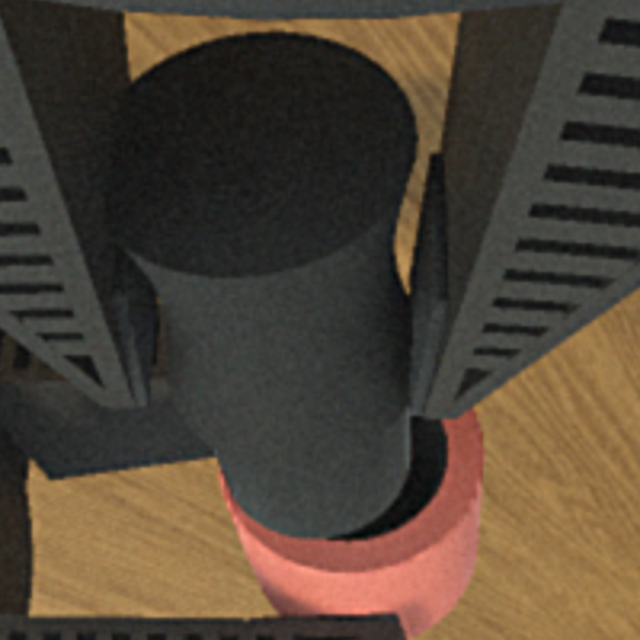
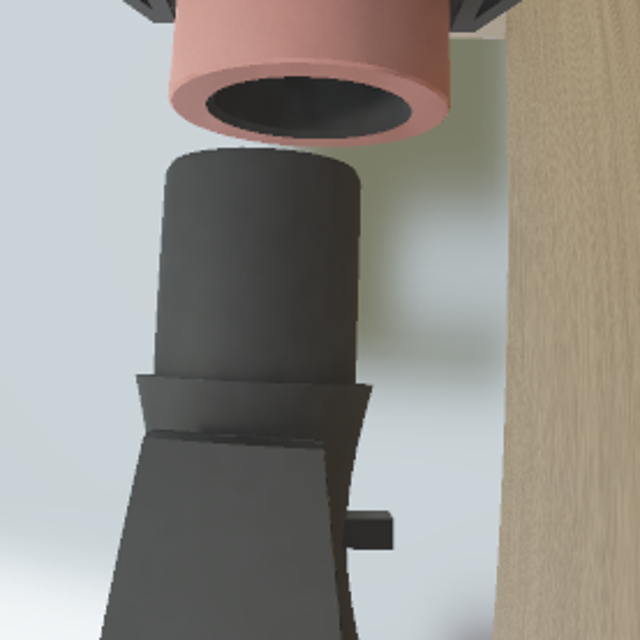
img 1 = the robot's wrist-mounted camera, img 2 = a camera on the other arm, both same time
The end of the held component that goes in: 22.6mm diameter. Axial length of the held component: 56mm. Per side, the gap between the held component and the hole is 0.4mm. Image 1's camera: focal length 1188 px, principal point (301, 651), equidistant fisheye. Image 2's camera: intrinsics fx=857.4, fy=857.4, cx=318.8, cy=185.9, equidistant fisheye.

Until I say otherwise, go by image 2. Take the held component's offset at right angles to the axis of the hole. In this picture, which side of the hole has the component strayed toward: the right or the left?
It has strayed toward the left.

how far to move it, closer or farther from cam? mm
farther, 3.1 mm

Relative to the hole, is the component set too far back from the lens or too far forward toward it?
Too far forward toward the lens, 3.1 mm.
